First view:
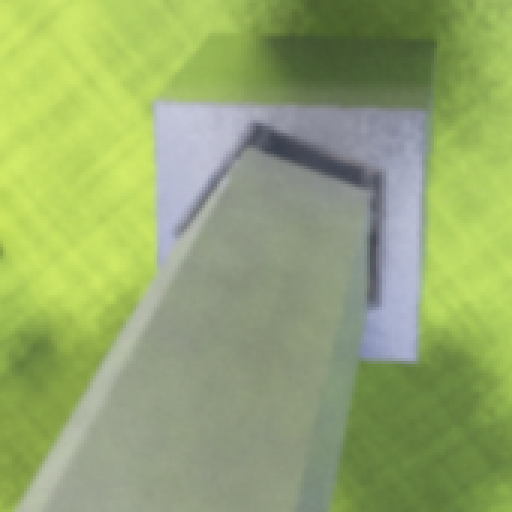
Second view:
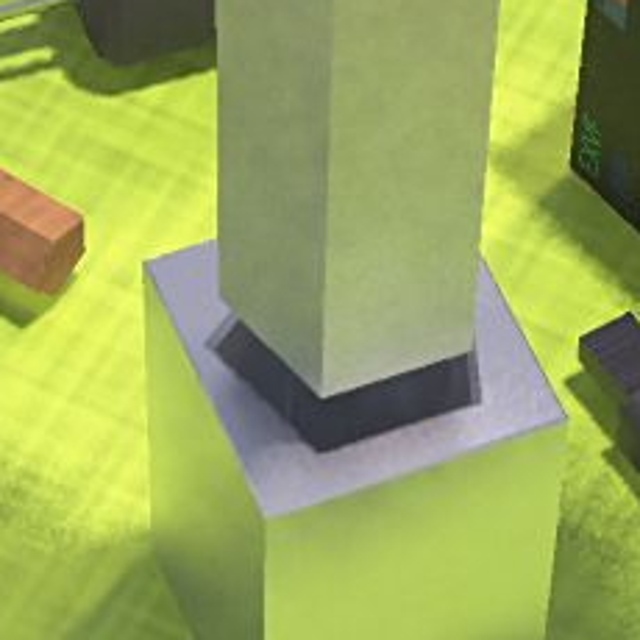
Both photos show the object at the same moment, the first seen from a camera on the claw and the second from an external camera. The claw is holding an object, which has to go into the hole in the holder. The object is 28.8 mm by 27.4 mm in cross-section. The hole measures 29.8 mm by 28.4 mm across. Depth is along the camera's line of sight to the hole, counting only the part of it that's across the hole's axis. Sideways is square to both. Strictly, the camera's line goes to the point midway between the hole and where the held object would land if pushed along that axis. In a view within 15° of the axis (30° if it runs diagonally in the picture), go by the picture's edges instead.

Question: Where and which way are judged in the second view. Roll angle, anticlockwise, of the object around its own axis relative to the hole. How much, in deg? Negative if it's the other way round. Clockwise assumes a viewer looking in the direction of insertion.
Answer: 0

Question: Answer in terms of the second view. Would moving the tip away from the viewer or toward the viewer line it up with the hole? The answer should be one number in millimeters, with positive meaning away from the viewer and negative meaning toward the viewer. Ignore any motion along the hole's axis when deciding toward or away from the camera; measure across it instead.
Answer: 0
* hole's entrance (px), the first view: (288, 236)
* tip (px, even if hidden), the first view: (281, 249)
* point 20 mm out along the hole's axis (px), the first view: (273, 276)
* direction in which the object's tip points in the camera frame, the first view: [0.06, -0.44, 0.89]
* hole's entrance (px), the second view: (353, 337)
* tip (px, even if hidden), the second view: (354, 297)
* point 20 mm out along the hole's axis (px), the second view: (357, 228)
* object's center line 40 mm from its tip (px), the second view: (363, 62)
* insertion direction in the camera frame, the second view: [-0.02, 0.53, 0.85]
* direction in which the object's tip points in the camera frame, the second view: [-0.02, 0.53, 0.85]
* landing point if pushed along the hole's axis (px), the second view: (352, 335)
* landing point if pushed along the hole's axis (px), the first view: (286, 236)
